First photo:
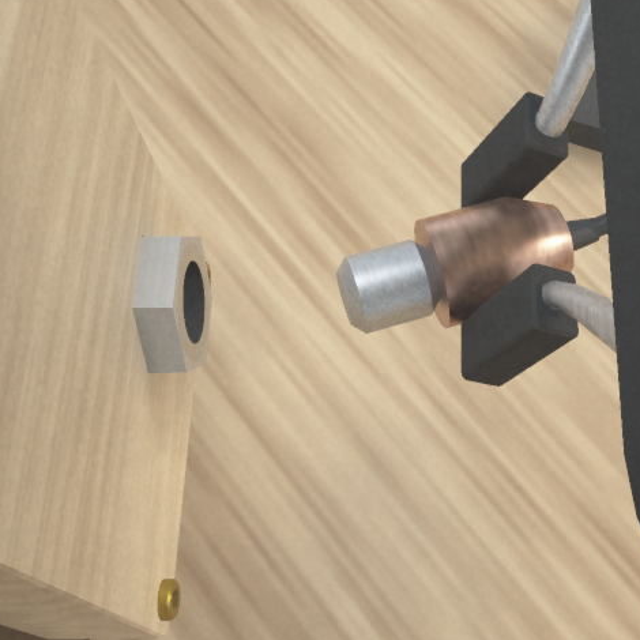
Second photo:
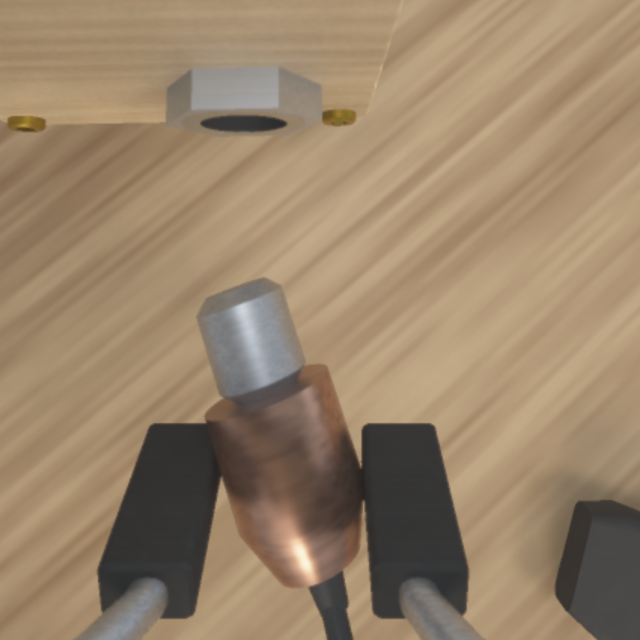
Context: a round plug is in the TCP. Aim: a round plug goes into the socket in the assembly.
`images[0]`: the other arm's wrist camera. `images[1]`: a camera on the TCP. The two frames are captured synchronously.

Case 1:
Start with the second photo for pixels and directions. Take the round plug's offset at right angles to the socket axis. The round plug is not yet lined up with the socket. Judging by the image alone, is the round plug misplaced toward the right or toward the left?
Toward the left

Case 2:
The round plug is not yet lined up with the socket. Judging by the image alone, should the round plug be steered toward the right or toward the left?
Toward the right

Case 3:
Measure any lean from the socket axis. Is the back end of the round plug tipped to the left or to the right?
right

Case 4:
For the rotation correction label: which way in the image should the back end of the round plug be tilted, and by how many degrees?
Left, 18.1°

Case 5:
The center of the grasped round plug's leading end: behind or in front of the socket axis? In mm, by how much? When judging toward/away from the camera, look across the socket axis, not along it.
In front, 1.9 mm

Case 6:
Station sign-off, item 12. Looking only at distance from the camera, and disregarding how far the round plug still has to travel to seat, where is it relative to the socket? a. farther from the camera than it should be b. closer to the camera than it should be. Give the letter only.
b
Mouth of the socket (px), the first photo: x=194, y=302
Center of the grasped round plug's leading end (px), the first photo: x=344, y=298
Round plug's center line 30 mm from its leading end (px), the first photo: x=527, y=248
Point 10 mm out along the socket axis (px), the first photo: x=258, y=301
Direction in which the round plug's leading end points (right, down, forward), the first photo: [-0.95, 0.27, -0.17]
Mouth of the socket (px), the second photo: x=244, y=123
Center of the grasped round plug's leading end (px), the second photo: x=235, y=288
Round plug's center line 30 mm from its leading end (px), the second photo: x=305, y=514
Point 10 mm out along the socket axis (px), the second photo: x=243, y=191
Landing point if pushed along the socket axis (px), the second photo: x=237, y=121
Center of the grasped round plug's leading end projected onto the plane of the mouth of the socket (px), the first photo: x=190, y=300

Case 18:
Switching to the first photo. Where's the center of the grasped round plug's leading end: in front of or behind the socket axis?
In front
